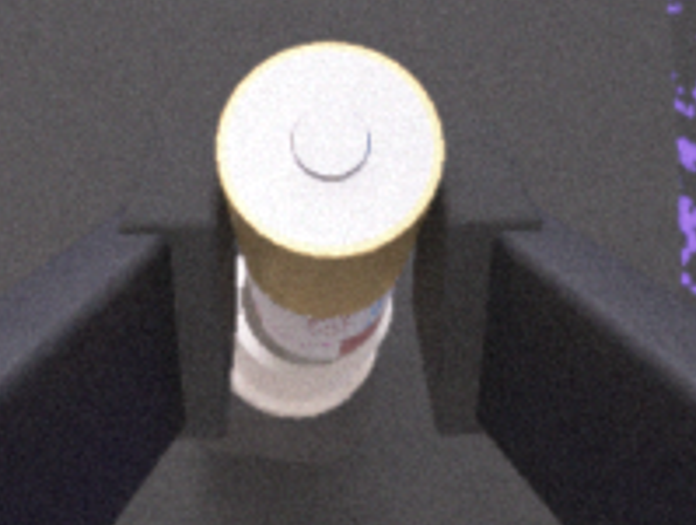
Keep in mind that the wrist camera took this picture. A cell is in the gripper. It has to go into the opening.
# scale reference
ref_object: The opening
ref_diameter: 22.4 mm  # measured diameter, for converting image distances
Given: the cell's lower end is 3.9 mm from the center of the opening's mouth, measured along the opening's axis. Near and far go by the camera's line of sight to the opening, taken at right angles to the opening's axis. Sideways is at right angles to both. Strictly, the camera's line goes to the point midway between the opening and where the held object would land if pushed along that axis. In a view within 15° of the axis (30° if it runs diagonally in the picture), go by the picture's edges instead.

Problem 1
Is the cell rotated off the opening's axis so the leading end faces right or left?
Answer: Right

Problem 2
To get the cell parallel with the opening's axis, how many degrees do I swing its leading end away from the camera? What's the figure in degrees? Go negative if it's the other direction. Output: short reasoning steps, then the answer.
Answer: If it were straight, the cell would be seen about 16° from end-on
It's seen about 11° from end-on
Its rear end leans 16 - 11 = 5° toward the camera, so its leading end points away from the camera
So: -5
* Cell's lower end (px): (320, 293)
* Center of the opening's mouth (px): (310, 298)
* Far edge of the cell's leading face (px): (345, 234)
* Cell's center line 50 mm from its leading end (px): (326, 205)
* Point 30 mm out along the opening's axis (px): (332, 244)
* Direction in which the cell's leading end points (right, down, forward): [-0.01, 0.22, 0.98]
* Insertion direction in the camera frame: [-0.11, 0.27, 0.96]
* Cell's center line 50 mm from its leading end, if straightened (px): (369, 183)
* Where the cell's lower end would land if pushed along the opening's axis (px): (318, 299)
